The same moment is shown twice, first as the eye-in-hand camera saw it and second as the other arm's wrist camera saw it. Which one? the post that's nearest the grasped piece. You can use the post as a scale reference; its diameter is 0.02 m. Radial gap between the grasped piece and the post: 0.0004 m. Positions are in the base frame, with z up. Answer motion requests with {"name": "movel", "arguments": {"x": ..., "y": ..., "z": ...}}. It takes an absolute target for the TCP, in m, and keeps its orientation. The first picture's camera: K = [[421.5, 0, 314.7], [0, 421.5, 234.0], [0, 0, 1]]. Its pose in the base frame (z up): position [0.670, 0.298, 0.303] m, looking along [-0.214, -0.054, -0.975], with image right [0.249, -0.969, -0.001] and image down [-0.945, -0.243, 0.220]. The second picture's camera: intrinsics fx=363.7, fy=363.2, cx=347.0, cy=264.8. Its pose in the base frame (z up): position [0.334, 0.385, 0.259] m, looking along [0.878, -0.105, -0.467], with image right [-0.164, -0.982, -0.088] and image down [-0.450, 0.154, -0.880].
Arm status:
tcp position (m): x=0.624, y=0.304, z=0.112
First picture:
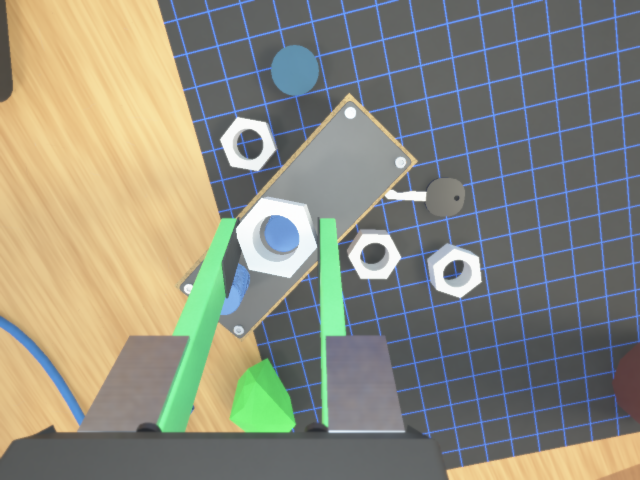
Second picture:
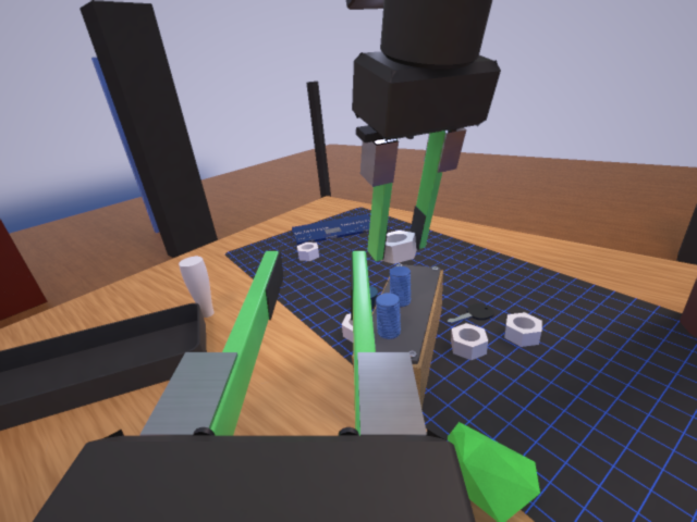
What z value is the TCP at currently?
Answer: 0.112 m

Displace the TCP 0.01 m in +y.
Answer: {"name": "movel", "arguments": {"x": 0.624, "y": 0.314, "z": 0.112}}
